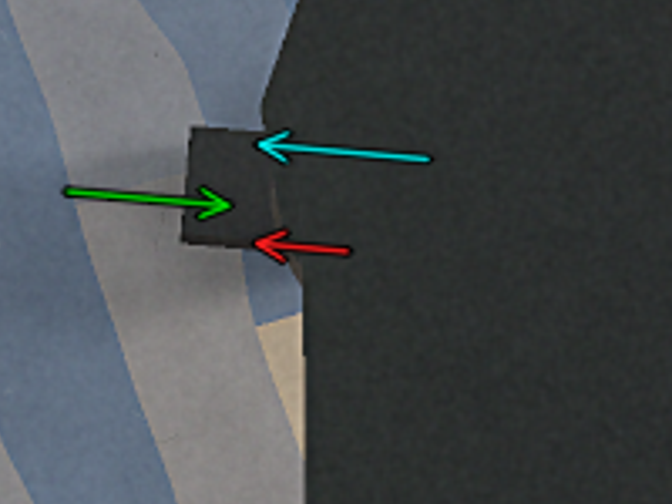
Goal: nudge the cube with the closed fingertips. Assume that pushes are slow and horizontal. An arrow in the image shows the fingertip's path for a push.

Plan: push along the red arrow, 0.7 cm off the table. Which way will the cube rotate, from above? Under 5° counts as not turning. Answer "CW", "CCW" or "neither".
CW
